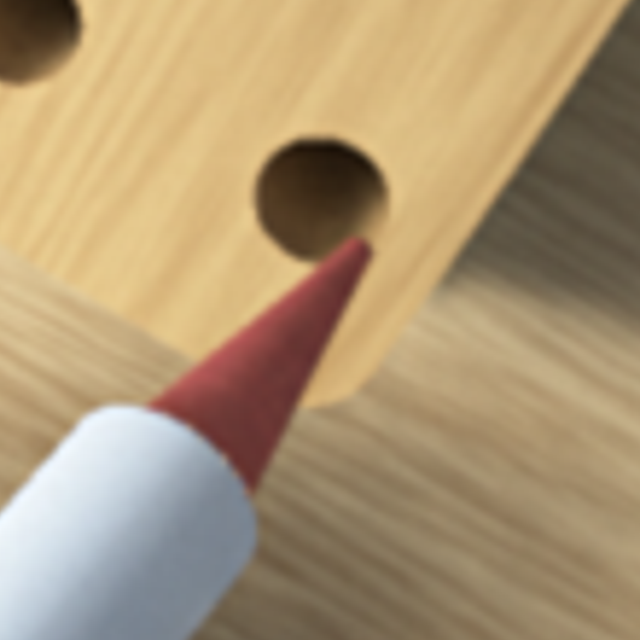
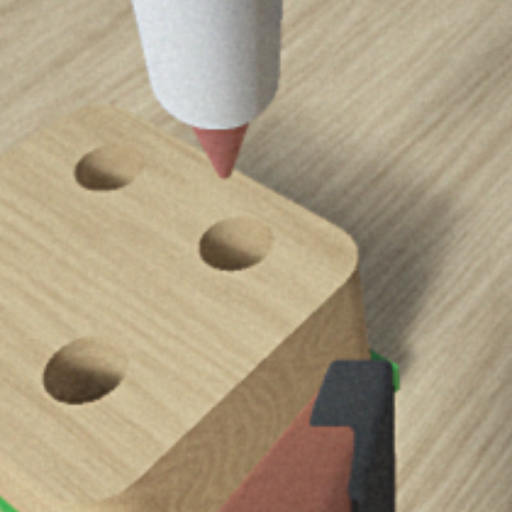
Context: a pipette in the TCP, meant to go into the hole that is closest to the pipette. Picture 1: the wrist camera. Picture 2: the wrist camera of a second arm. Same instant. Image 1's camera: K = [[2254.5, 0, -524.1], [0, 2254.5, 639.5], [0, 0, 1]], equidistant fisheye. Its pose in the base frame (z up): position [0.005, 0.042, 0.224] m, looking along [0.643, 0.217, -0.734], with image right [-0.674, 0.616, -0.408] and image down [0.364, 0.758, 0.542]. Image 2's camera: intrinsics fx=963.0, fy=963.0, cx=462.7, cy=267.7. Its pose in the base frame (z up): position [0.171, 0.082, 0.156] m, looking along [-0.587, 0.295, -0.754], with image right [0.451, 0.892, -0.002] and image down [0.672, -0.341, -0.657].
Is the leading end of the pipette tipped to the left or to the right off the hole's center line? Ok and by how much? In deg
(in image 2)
Left, 3°
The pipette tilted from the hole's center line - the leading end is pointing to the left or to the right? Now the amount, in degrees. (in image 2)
Left, 3°
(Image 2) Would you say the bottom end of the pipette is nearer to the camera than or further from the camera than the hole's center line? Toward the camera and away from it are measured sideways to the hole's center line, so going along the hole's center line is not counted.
Further
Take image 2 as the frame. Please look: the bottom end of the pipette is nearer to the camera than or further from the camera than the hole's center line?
Further
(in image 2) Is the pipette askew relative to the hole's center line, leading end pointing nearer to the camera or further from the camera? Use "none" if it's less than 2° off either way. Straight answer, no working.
Further
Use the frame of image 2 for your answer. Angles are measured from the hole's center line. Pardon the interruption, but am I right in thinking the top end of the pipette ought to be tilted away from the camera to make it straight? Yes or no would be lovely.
Yes
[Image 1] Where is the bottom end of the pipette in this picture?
(361, 249)
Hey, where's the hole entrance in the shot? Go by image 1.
(321, 201)
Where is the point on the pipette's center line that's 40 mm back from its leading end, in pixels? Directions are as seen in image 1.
(109, 559)
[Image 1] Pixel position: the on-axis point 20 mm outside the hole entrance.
(299, 297)
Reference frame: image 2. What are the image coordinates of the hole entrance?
(236, 243)
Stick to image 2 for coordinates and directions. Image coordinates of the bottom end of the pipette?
(224, 172)
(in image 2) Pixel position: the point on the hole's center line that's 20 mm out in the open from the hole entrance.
(211, 151)
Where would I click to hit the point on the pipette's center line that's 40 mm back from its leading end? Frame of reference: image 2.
(212, 40)
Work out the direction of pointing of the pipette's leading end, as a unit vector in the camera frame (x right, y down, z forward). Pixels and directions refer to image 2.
[-0.20, 0.29, 0.94]
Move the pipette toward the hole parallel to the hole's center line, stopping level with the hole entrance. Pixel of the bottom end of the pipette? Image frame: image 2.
(237, 223)
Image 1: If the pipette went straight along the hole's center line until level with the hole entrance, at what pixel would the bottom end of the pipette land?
(371, 195)
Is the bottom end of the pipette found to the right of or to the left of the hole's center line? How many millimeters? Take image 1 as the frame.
Right, 4.1 mm
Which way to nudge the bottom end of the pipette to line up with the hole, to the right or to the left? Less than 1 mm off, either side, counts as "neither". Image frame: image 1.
Left
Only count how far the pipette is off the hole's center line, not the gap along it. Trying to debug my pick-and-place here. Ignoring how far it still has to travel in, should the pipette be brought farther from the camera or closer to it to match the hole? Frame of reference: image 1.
Farther
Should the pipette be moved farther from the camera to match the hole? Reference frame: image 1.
Yes
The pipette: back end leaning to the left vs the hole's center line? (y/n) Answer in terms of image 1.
Yes
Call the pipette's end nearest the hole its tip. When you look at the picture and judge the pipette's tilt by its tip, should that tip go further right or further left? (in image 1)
The tip should go further left.
